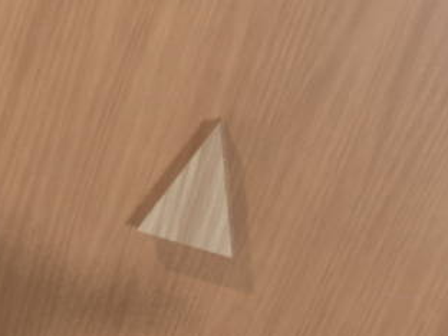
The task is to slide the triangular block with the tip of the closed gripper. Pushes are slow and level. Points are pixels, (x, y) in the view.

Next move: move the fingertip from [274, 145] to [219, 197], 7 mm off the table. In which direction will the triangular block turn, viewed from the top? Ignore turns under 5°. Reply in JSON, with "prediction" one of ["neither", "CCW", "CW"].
{"prediction": "neither"}
